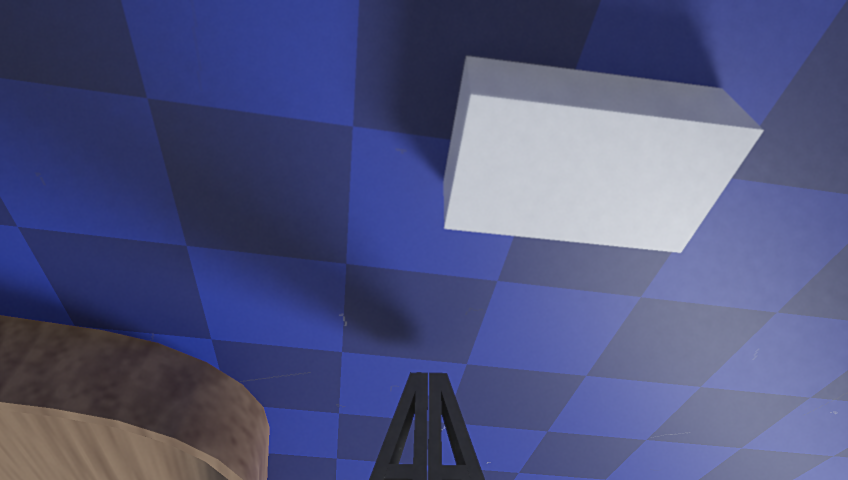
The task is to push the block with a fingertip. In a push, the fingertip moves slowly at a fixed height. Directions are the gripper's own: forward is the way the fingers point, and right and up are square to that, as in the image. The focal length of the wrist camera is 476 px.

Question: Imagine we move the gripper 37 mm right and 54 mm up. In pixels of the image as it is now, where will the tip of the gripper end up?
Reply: (654, 209)

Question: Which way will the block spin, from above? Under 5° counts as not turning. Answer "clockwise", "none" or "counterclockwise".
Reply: counterclockwise
